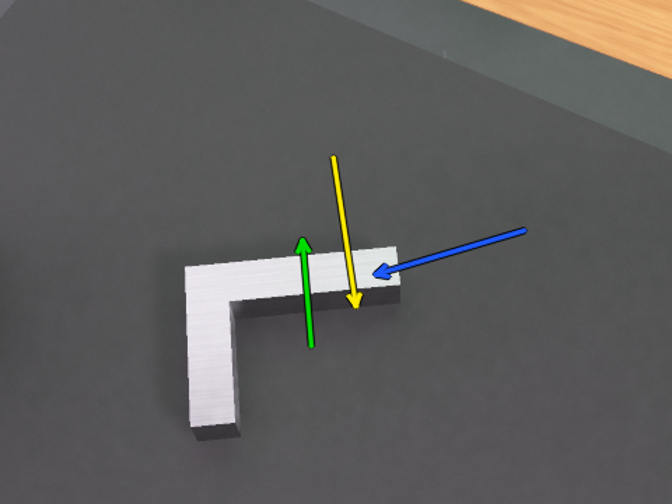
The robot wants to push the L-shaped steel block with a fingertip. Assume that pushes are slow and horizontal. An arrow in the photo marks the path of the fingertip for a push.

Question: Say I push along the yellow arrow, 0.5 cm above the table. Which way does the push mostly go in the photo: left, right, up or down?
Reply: down

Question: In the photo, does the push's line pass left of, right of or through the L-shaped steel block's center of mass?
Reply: Right of it

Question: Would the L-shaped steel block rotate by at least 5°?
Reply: Yes.
